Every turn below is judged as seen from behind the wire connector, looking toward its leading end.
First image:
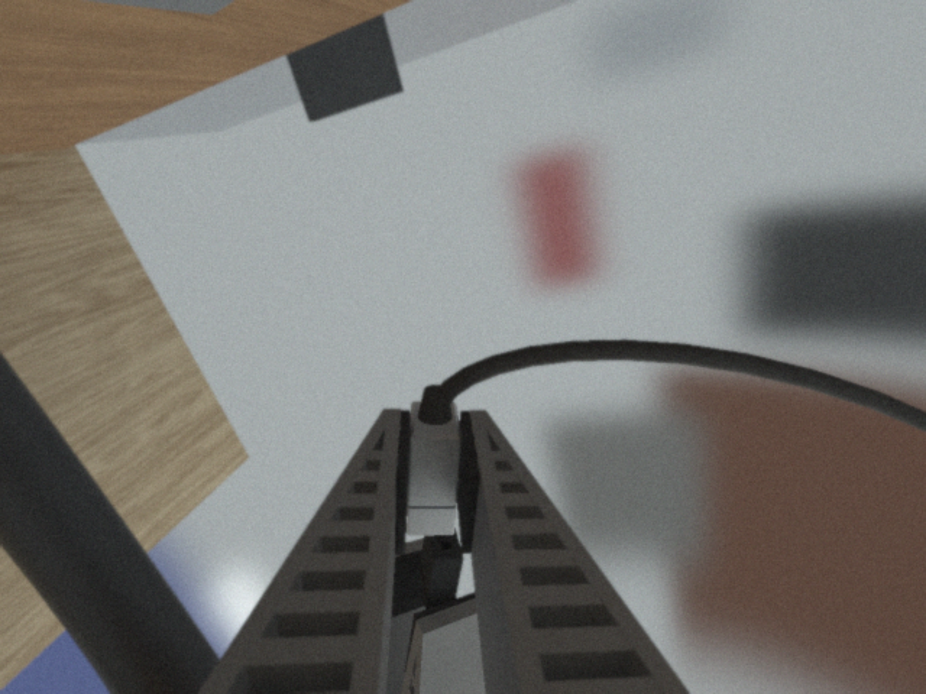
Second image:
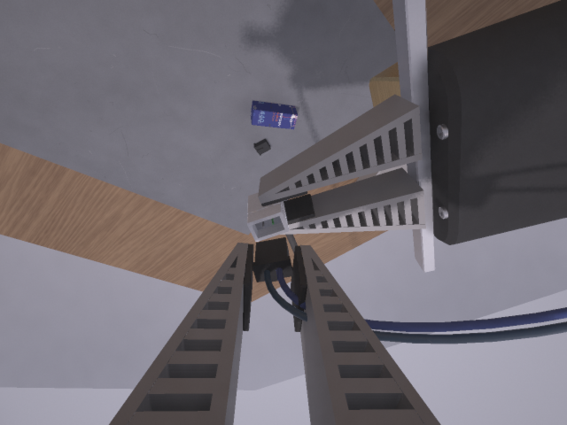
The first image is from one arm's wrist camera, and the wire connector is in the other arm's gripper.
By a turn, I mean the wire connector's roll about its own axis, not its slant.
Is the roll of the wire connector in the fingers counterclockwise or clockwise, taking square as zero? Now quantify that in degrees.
15° counterclockwise
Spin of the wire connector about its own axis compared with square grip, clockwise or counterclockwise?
Counterclockwise
